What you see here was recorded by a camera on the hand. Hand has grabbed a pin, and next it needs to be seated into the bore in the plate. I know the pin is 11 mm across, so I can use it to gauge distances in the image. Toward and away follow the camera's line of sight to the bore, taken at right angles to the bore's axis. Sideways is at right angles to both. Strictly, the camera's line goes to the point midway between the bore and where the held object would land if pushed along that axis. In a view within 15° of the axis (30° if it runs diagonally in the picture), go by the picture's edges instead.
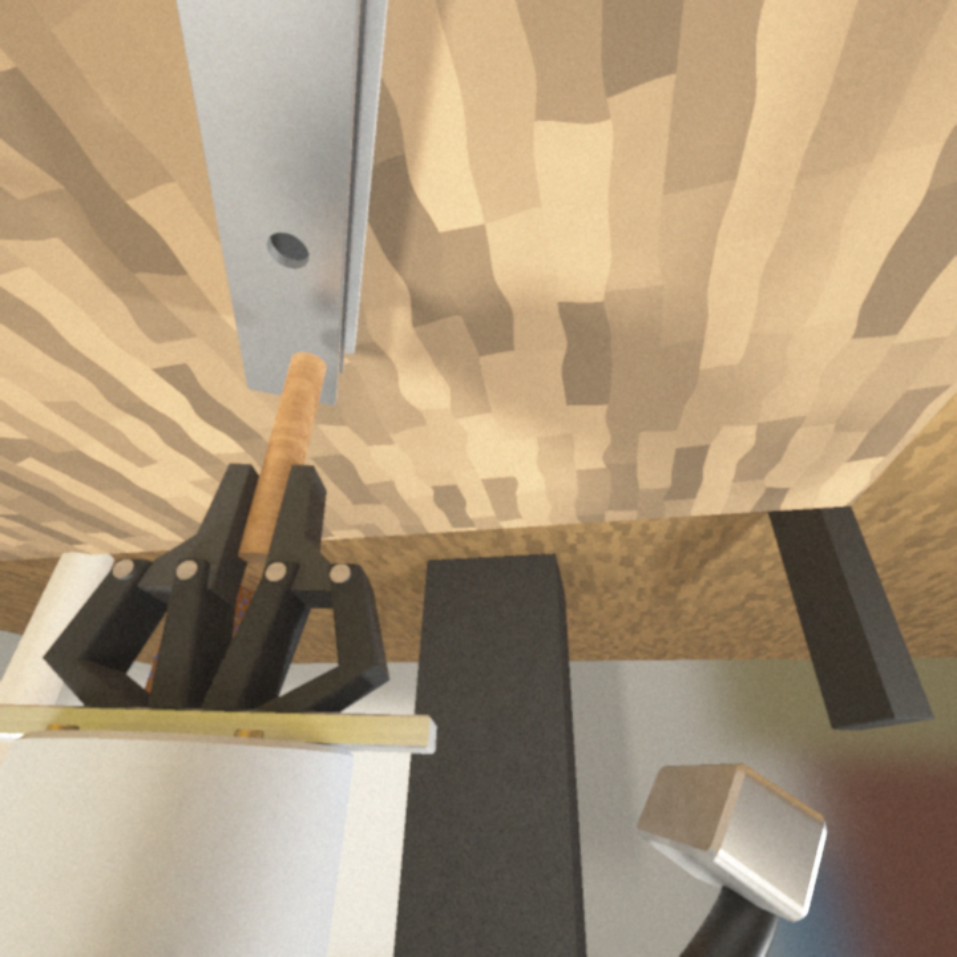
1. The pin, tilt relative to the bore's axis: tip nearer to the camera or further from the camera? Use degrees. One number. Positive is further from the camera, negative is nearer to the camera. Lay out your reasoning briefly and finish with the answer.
If it were straight, the pin would be seen about 50° from end-on
It's seen about 53° from end-on
Its back end leans 53 - 50 = 3° further from the camera, so its tip points nearer to the camera
Final answer: -3

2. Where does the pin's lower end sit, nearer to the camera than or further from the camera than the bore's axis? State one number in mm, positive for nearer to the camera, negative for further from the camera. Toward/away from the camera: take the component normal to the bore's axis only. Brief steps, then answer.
Tip at (308, 363), bore at (288, 251)
Gap along the axis ≈ 14.5 mm
Pushed straight in, it lands at (317, 332)
Its miss has a component of 63.2 px further from the camera
Scale that way ≈ 2.38 px/mm
Offset = 63.2 / 2.38 = 26.6 mm
Final answer: -26.6

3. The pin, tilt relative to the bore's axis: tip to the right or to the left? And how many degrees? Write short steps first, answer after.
Tip at (308, 363)
50 mm back along its center line: (273, 504)
If it were straight, that would be at (271, 500)
The difference has a component of 3.9 px to the right
At about 3.89 px/mm, that's 3.9 / 3.89 = 1.0 mm
Its back end leans asin(1.0 / 50) = 1° that way, so its tip points to the left
Final answer: 1 degree left
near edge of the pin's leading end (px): (312, 354)
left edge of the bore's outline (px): (267, 241)
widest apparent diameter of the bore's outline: 46 px
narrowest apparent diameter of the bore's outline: 31 px
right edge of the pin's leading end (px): (325, 369)
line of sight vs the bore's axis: 40 degrees
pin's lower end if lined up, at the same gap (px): (276, 284)
